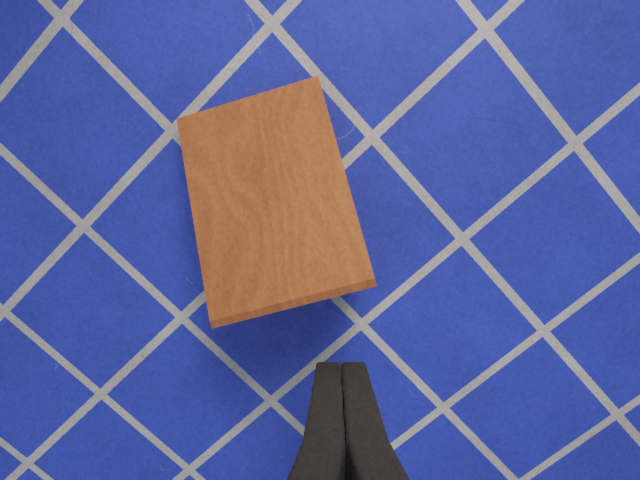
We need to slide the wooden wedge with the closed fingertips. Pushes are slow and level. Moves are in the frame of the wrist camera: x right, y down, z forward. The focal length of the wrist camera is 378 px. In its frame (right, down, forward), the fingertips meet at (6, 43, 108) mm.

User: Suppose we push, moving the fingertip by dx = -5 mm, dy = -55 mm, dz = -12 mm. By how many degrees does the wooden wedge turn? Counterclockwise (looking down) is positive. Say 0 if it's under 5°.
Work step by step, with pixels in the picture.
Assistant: The push goes from (340, 391) to (323, 192).
In the picture, it goes mostly up.
The center of mass is at (279, 218). Projected to the push's height, it's at (275, 222).
The push's line passes right of the center of mass.
Pushing up, right of the center of mass, turns it counterclockwise.
Answer: 37
